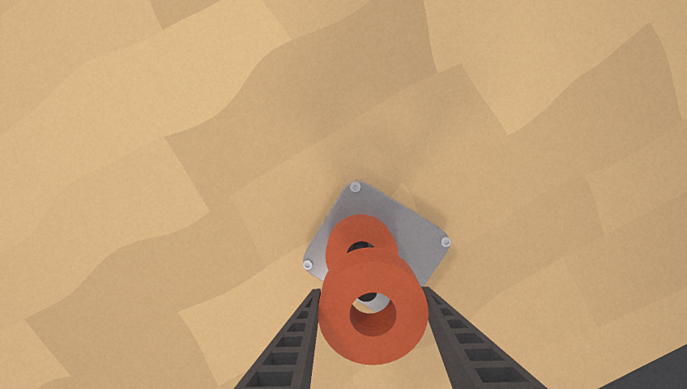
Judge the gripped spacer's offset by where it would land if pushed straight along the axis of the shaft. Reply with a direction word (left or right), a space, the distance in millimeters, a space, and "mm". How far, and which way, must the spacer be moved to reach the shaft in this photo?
left 1.7 mm
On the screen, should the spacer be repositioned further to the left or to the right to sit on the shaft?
It should be repositioned further to the left.
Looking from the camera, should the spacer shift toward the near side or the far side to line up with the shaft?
Near side
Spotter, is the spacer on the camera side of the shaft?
No
